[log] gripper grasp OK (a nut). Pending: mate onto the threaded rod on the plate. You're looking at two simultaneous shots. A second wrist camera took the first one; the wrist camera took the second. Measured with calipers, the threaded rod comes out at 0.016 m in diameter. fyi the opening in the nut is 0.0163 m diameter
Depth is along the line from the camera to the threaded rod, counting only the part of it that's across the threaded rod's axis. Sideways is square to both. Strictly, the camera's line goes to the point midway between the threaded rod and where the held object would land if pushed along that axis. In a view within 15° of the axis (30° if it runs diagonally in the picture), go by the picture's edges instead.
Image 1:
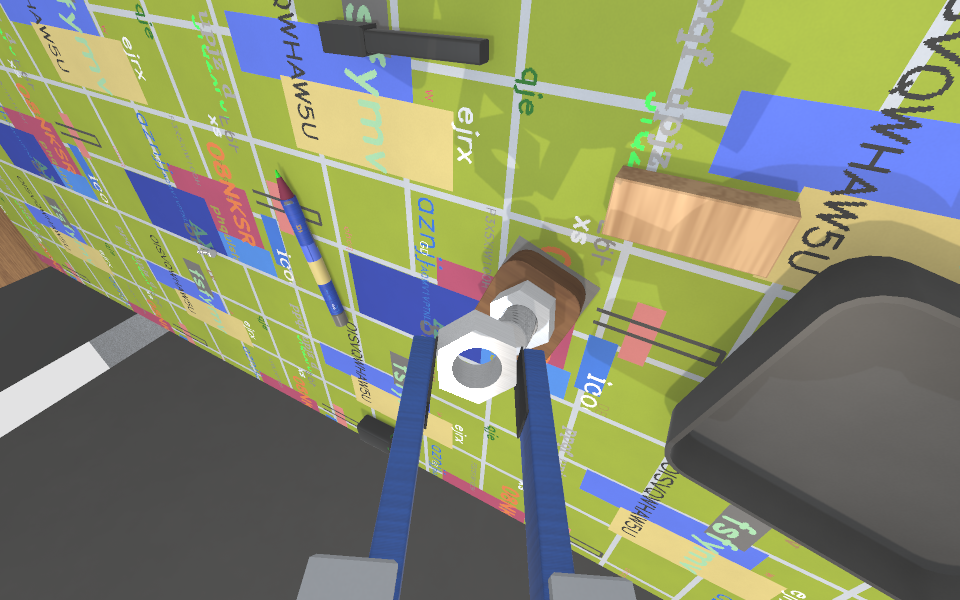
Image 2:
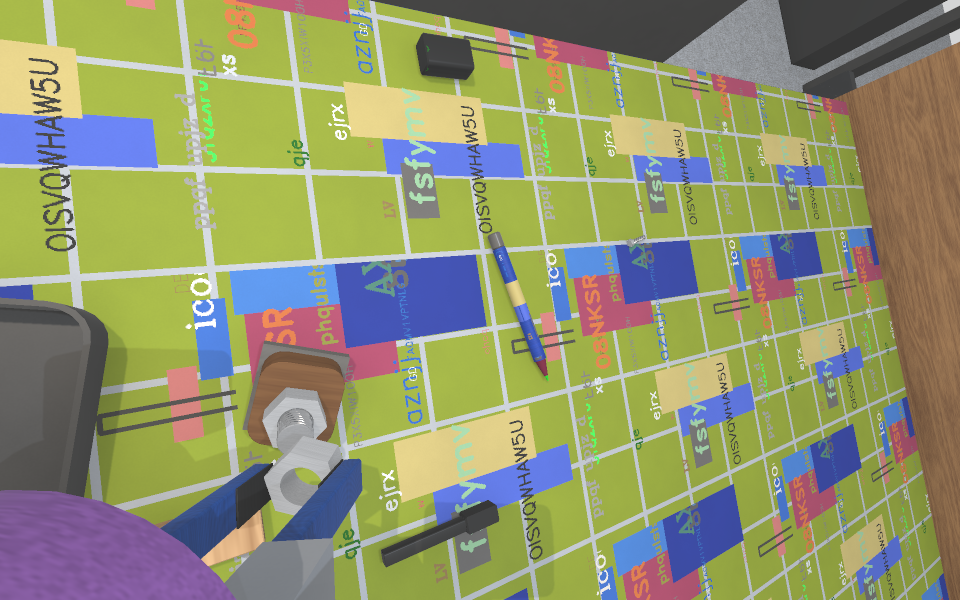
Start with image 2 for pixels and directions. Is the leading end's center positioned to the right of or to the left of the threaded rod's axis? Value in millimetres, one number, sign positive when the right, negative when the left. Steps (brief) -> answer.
Leading end at x=314, y=467, threaded rod at x=295, y=440
Gap along the axis ≈ 18.5 mm
Pushed straight on, it lands at x=312, y=446
Its miss has a component of 17.3 px to the right
Scale that way ≈ 2.4 px/mm
Offset = 17.3 / 2.4 = 7.2 mm
Answer: 7.2

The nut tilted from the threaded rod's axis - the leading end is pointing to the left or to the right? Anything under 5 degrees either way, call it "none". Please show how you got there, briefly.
Leading end at x=314, y=467
10 mm back along its center line: x=304, y=481
If it were straight, that would be at x=314, y=480
The difference has a component of 10.0 px to the left
At about 2.75 px/mm, that's 10.0 / 2.75 = 3.6 mm
Its rear end leans asin(3.6 / 10) = 21° that way, so its leading end points to the right
Answer: Right

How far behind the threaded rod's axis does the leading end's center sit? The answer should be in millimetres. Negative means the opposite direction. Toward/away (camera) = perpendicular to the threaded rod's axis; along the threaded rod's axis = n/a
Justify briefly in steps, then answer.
Image 2: leading end at x=314, y=467, threaded rod at x=295, y=440
Image 1: leading end at x=476, y=345, threaded rod at x=507, y=339
Let g be the gap along the axis, d the offset away from image 2's camera, and s the offset to the right in image 2
s ≈ 7.2 mm
In image 2 it looks 11.5 mm out along the axis: 0.45 g + 0.89 d - 0.03 s = 11.5
In image 1 it looks 7.8 mm out along the axis: 0.52 g - 0.83 d + 0.2 s = 7.8
Solving: g = 18.4 mm, d = 3.9 mm
Answer: 3.9

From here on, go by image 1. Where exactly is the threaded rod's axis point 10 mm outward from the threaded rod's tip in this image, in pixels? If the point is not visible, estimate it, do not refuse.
x=500, y=351

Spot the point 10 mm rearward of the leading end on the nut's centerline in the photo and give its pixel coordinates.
x=476, y=362

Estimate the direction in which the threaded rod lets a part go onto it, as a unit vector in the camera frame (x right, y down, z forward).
[0.34, -0.35, 0.87]

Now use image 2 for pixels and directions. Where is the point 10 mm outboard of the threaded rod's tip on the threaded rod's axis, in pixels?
x=295, y=451

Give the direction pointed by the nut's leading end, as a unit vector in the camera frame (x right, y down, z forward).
[-0.02, -0.17, 0.99]

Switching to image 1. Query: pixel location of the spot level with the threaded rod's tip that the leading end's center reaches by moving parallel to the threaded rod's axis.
x=493, y=324
